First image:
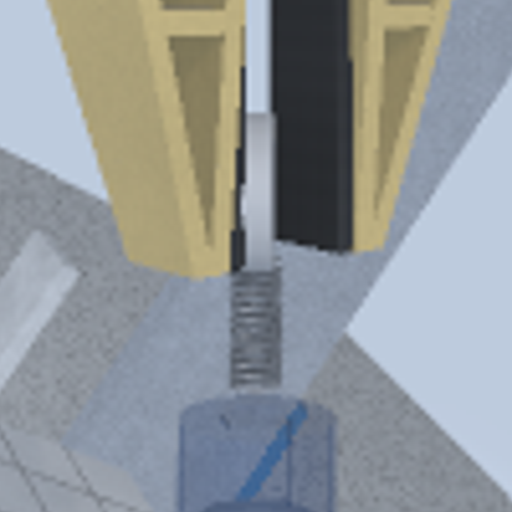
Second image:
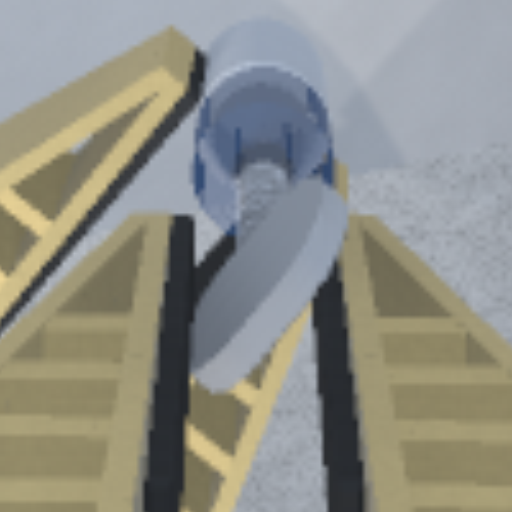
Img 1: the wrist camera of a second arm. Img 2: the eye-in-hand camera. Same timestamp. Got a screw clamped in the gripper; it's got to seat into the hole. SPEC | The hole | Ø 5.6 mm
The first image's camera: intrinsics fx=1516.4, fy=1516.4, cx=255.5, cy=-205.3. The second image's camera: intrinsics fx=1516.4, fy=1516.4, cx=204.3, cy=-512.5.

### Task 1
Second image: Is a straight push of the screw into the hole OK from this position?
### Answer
Yes. It's lined up and straight, so guide it straight in.
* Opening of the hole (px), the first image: [256, 417]
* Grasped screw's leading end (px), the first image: [255, 385]
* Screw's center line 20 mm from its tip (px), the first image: [256, 155]
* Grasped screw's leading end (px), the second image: [263, 185]
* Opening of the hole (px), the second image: [263, 173]
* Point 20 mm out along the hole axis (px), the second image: [266, 284]
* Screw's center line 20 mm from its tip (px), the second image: [266, 302]
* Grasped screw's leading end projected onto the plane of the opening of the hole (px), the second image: [263, 172]
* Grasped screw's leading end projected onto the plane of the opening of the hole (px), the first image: [255, 417]
